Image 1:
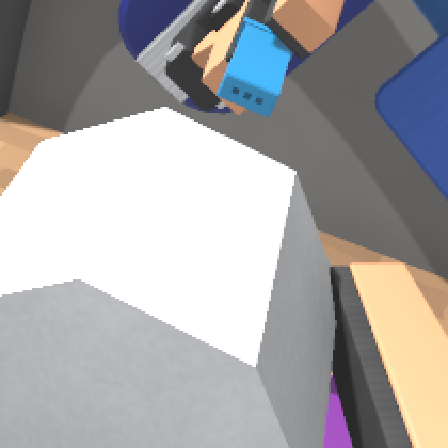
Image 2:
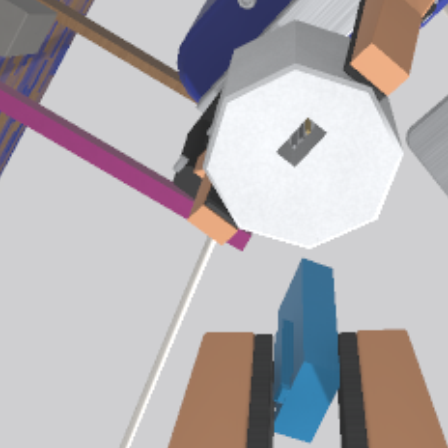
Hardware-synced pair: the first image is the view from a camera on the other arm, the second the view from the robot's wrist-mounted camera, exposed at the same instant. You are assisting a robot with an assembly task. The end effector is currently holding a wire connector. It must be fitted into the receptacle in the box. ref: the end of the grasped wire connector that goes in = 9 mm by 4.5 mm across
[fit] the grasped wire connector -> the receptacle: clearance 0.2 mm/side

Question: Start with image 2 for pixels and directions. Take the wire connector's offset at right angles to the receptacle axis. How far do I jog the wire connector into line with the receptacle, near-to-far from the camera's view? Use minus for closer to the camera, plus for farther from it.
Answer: -1 mm
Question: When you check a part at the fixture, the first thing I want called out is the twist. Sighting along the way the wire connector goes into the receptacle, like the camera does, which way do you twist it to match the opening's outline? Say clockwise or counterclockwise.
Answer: clockwise
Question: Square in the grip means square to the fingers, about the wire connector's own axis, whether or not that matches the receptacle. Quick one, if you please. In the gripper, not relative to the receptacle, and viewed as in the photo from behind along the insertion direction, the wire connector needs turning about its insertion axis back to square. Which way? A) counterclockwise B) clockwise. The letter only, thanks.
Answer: A
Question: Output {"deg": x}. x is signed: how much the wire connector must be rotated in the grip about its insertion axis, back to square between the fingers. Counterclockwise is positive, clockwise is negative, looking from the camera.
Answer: {"deg": 22}
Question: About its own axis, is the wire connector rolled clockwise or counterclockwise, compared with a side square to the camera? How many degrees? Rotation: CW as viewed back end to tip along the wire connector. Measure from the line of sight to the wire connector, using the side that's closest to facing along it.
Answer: Clockwise, 22 degrees
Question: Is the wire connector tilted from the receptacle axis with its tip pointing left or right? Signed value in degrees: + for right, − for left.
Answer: 0
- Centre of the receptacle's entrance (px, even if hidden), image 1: (188, 284)
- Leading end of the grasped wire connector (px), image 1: (247, 95)
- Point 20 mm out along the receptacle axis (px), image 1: (218, 197)
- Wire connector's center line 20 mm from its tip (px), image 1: (263, 49)
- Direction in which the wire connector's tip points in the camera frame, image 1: [-0.24, 0.43, -0.87]
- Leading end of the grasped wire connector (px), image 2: (305, 288)
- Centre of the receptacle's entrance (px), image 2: (301, 142)
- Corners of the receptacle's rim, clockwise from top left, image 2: (307, 117), (327, 132), (295, 167), (275, 152)
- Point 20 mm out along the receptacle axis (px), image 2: (301, 187)
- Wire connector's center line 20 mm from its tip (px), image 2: (306, 377)
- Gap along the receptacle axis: 51 mm
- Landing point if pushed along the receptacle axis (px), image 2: (302, 146)
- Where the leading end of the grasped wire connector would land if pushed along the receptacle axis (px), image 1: (185, 278)
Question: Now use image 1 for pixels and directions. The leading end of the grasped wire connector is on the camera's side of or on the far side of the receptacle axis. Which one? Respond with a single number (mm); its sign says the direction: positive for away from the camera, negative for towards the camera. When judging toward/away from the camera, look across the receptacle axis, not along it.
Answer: -1
